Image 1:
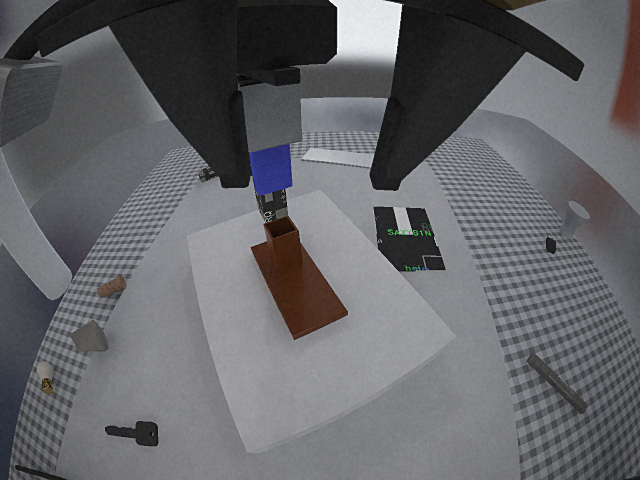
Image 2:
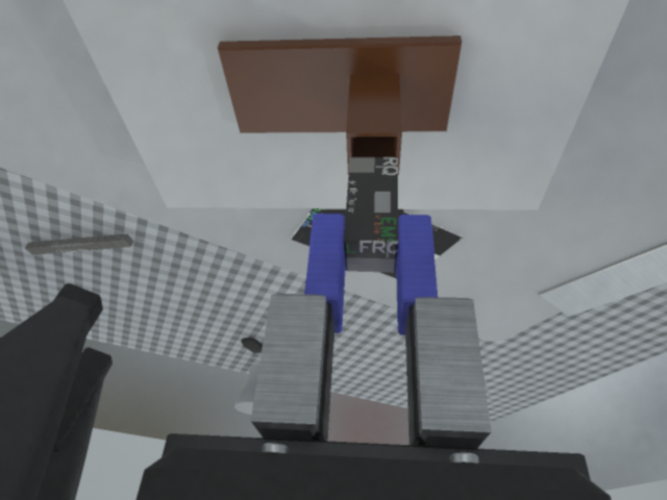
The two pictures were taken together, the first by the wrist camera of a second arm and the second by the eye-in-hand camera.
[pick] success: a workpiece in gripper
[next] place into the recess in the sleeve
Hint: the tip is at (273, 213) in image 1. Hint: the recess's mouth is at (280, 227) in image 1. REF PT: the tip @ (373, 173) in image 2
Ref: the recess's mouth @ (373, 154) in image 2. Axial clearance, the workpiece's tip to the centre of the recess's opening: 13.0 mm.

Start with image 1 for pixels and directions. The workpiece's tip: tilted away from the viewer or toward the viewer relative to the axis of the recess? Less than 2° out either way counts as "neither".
neither

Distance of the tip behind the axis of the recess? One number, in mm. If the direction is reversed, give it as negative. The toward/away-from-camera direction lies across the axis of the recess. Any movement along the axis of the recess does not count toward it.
-0.8

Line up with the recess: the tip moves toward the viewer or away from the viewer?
away
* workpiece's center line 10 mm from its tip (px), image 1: (271, 200)
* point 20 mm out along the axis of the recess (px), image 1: (276, 202)
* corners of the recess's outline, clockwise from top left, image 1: (265, 224), (286, 216), (295, 230), (273, 238)
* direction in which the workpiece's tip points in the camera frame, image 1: [0.01, 0.72, 0.69]
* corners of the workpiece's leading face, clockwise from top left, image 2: (352, 157), (395, 158), (393, 188), (353, 187)
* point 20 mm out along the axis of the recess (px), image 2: (373, 195)
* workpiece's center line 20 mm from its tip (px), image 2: (371, 220)
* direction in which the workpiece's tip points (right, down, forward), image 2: [0.07, -0.81, 0.59]
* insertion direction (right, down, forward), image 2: [0.06, -0.79, 0.61]
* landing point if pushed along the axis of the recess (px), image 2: (373, 147)
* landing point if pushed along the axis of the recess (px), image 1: (276, 228)
